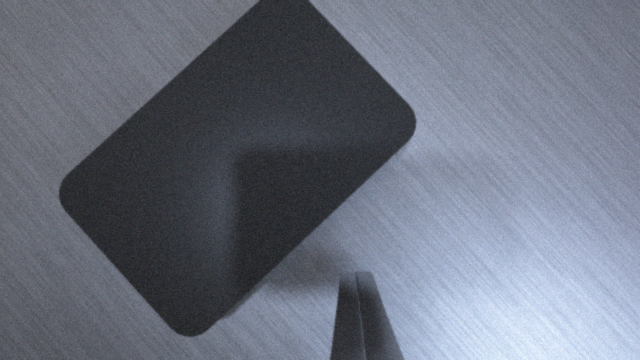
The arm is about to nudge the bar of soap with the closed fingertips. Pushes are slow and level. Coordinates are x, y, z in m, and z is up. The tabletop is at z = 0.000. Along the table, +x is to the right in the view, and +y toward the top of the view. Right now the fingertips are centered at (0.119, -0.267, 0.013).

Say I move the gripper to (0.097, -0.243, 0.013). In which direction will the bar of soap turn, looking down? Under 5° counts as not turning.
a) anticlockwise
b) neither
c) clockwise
b
